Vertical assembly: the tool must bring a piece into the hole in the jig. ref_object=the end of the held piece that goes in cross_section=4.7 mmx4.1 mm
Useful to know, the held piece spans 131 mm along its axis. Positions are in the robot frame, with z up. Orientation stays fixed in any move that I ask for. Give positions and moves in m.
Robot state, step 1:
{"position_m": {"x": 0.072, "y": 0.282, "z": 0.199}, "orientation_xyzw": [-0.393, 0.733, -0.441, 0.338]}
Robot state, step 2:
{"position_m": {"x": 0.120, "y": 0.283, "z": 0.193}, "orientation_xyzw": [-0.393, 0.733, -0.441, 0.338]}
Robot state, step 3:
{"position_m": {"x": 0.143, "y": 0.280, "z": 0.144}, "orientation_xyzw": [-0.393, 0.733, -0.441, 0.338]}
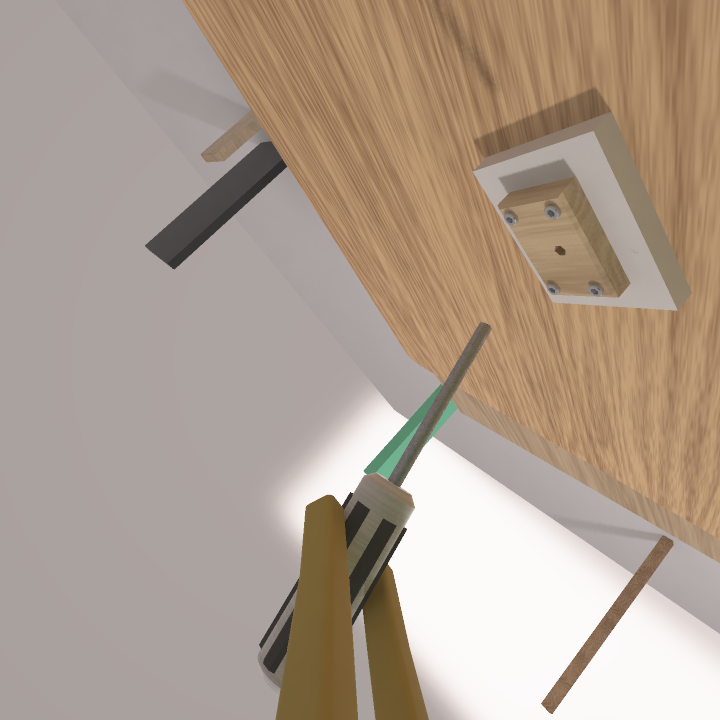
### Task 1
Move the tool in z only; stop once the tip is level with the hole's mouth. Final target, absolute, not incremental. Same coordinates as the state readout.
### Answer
{"x": 0.143, "y": 0.280, "z": 0.103}

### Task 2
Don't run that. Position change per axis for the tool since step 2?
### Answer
{"x": 0.023, "y": -0.003, "z": -0.049}
